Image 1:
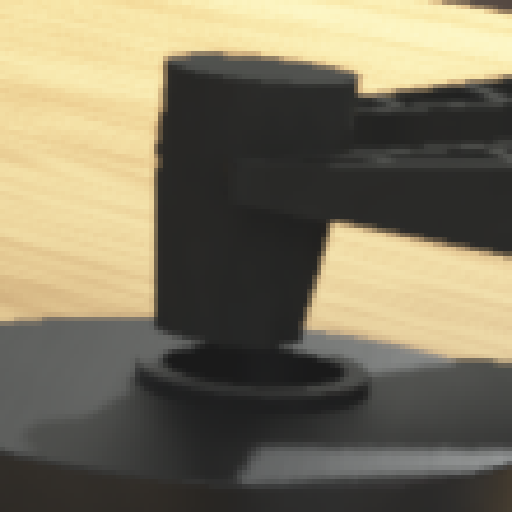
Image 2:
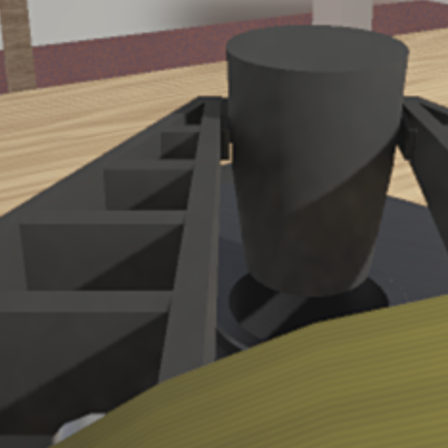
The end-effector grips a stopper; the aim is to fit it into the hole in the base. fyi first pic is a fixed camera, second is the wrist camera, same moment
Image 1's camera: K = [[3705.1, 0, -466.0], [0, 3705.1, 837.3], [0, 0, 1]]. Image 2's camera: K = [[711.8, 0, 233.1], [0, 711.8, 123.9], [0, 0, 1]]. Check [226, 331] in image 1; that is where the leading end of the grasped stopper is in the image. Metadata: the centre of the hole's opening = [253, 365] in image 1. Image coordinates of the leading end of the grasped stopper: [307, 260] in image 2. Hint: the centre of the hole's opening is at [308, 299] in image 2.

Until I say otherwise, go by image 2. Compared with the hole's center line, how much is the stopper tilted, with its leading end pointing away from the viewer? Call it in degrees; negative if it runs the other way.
2
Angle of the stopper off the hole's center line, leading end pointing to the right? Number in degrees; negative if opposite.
-1
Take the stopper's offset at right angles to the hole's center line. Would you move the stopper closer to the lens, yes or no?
Yes
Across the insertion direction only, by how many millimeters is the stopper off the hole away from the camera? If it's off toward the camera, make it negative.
+4.2 mm
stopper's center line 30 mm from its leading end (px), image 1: [256, 113]
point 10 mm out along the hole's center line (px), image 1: [260, 294]
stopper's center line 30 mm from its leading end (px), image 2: [314, 86]
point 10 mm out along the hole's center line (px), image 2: [309, 244]
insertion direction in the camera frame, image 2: [0.01, 0.95, 0.32]
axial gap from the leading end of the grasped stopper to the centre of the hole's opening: 4.8 mm
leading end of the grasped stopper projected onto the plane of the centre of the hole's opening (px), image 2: [306, 285]
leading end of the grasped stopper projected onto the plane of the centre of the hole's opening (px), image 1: [223, 365]
